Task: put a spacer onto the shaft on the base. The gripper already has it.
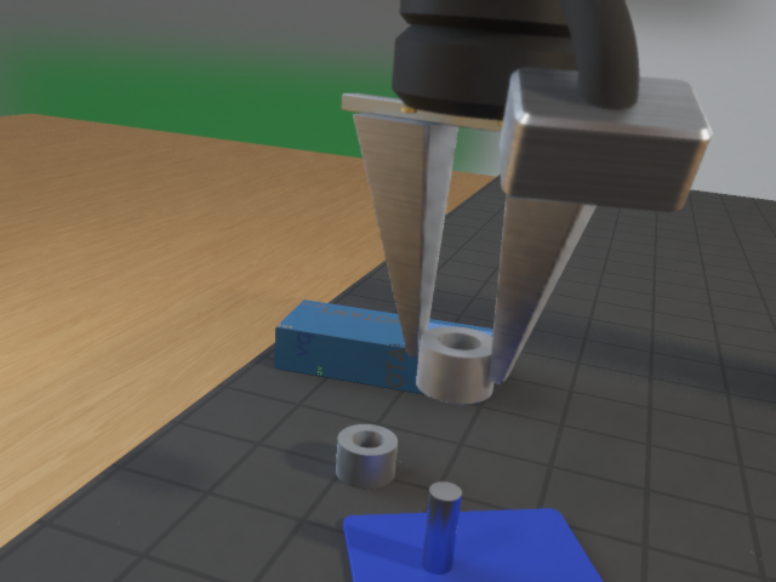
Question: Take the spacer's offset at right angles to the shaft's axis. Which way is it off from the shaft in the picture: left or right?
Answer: Left
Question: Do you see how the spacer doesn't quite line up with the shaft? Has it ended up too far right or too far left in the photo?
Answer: It's ended up too far left.
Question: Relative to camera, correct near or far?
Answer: Near
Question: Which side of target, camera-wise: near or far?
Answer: Far.
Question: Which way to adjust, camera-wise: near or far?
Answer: Near.
